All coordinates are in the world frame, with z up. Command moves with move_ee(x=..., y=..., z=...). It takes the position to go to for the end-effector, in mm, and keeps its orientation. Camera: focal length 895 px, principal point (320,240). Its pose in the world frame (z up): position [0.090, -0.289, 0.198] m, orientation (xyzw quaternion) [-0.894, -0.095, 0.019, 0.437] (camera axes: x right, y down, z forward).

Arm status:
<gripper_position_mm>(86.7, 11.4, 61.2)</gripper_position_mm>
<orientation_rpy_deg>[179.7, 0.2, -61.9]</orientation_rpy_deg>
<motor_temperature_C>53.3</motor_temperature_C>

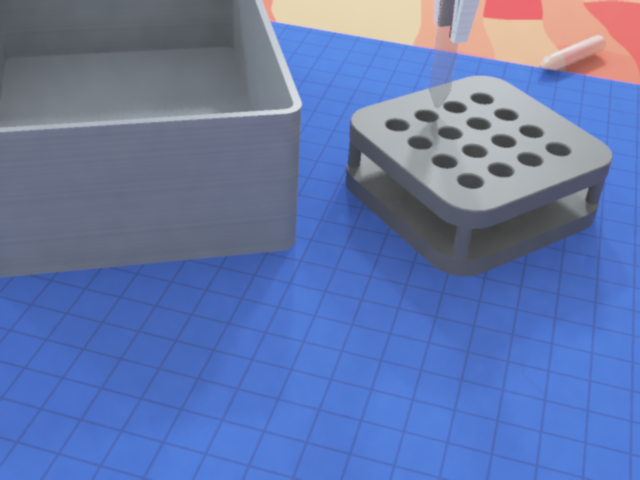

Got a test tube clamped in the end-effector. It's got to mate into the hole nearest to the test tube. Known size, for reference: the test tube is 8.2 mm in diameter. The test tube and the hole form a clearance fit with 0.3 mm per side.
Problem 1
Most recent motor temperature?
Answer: 53.3 C
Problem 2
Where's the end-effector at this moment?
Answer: (86.7, 11.4, 61.2)
